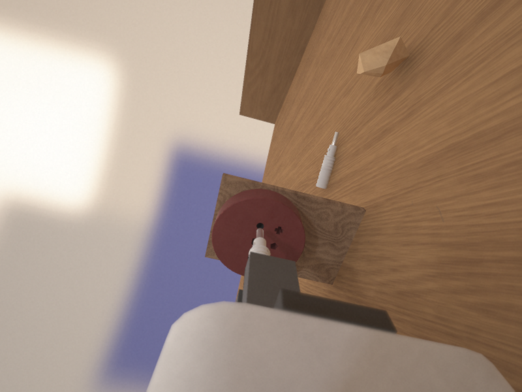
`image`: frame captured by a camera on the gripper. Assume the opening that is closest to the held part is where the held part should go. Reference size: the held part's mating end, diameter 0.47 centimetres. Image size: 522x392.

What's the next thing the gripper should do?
It's lined up and straight, so guide it straight in.
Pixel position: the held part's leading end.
(260, 231)
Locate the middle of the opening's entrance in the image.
(260, 226)
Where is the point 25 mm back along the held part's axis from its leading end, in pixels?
(259, 252)
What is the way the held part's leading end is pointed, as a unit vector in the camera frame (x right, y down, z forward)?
[0.01, -0.39, 0.92]
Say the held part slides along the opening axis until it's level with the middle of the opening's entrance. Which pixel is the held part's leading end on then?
(260, 226)
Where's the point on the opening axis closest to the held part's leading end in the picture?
(260, 231)
